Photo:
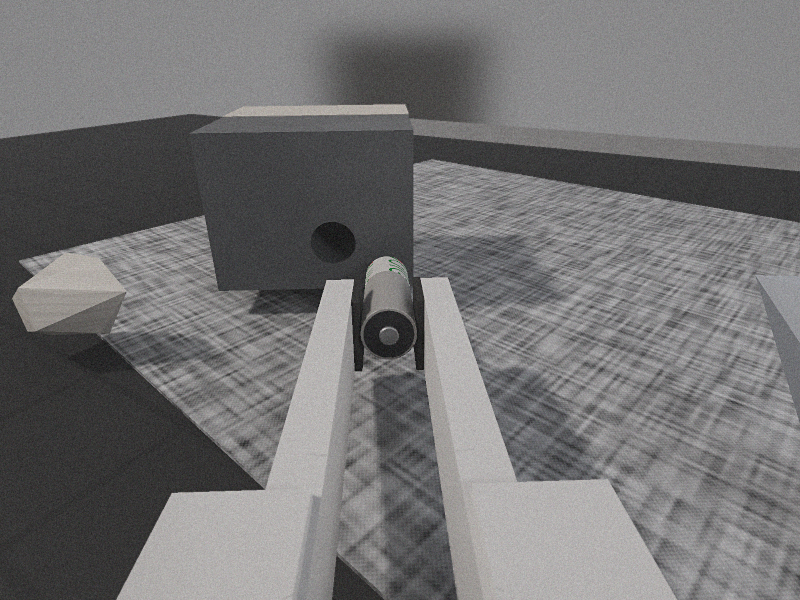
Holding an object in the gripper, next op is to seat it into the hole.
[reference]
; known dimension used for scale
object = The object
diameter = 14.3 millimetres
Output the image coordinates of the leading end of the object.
(386, 276)
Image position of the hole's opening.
(333, 243)
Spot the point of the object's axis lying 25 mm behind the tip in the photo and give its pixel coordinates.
(387, 301)
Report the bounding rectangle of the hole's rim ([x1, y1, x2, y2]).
[310, 222, 355, 264]
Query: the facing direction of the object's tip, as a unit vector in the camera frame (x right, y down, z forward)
[-0.03, -0.34, 0.94]
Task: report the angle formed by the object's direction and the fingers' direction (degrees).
3
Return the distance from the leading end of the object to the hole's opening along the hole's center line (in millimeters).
10.9
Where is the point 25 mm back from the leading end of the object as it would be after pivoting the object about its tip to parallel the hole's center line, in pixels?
(387, 310)
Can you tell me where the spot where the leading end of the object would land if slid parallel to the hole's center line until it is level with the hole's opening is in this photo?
(386, 263)
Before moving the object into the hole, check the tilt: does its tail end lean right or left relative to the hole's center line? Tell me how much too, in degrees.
1° left
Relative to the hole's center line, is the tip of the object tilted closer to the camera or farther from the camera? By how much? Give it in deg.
7° farther
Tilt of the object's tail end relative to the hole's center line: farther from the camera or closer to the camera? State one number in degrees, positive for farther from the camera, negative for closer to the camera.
-7
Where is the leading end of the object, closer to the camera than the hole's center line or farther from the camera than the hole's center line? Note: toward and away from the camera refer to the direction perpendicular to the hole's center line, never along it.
farther
